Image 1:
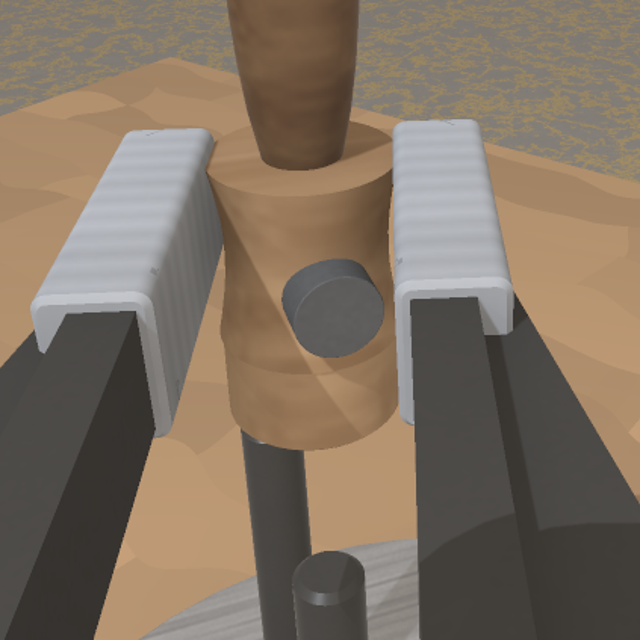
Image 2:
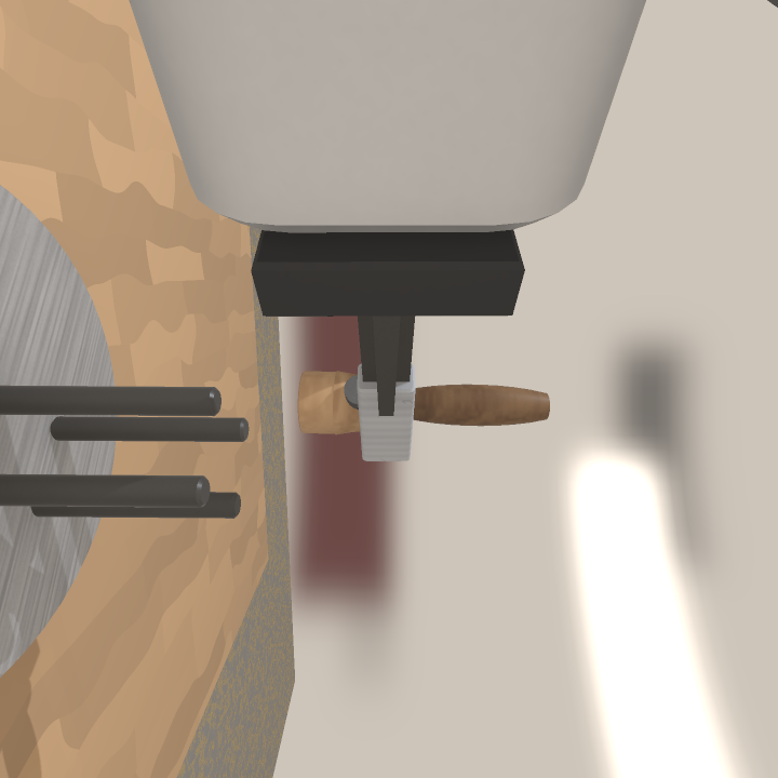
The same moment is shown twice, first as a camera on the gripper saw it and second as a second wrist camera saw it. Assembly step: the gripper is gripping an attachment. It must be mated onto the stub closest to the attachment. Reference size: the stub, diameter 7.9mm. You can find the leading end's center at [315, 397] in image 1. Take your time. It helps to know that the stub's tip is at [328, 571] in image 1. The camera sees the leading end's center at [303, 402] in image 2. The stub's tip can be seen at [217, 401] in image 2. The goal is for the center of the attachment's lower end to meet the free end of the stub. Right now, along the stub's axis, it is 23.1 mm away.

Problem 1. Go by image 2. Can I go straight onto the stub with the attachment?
Yes. It's lined up and straight, so guide it straight on.
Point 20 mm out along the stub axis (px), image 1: [317, 423]
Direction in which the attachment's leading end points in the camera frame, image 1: [-0.01, 0.90, 0.43]
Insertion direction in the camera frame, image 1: [0.00, 0.90, 0.43]
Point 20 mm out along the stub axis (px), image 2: [291, 402]
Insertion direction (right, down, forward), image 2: [-1.00, -0.01, 0.00]
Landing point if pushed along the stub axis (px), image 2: [217, 401]
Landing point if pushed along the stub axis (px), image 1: [328, 571]
